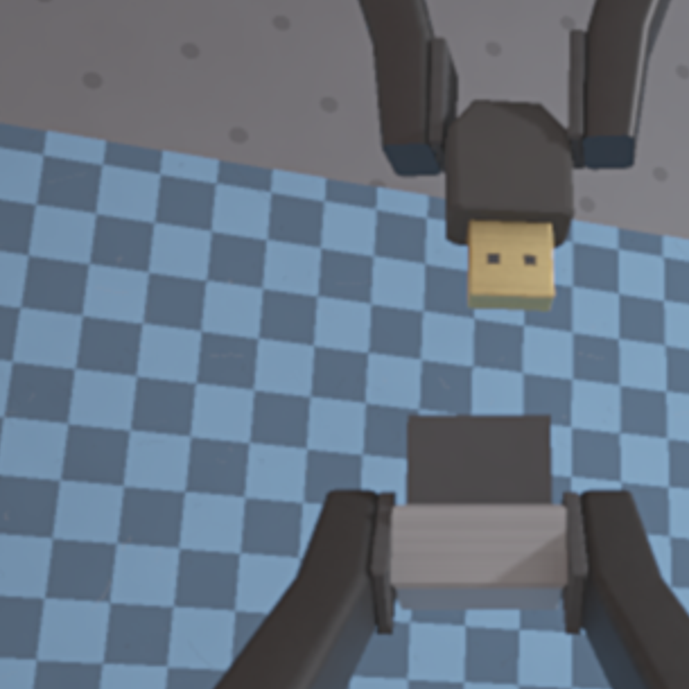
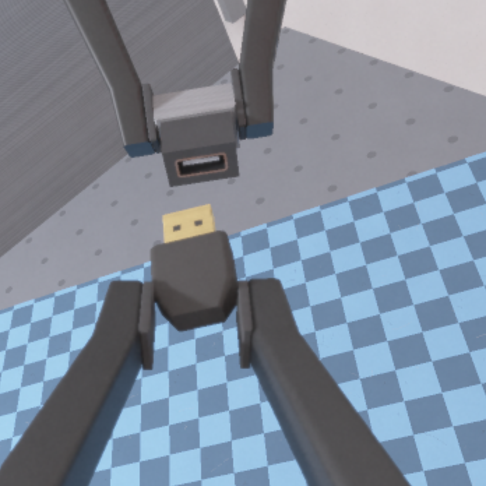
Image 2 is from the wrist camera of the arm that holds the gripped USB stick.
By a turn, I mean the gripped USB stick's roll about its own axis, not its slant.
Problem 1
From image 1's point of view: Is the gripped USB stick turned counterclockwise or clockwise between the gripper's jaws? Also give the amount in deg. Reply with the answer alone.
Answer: 13.5° clockwise

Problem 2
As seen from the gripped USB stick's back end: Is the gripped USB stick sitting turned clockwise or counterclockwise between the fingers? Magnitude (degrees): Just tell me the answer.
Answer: 13.5° counterclockwise

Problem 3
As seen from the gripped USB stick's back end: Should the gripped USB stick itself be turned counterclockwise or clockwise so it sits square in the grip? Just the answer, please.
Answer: clockwise
